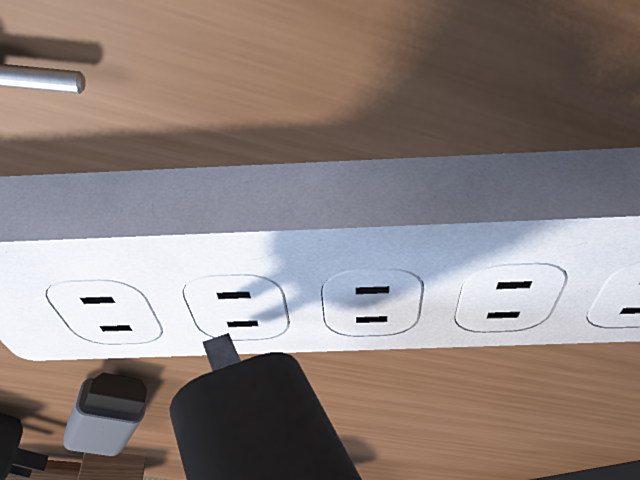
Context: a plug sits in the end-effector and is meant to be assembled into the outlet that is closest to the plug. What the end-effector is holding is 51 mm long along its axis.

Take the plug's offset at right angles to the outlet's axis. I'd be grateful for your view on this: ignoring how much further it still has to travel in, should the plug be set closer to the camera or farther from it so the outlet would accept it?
closer
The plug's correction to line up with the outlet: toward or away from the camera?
Toward
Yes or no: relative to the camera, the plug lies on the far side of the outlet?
Yes
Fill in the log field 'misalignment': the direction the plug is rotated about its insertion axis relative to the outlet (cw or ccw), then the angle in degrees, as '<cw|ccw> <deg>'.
cw 3
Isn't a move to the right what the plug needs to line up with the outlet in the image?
Yes
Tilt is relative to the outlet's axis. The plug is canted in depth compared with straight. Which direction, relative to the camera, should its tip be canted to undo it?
Toward the camera
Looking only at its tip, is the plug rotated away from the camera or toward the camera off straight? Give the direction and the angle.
Away from the camera, 20°
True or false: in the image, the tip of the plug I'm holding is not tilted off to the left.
False
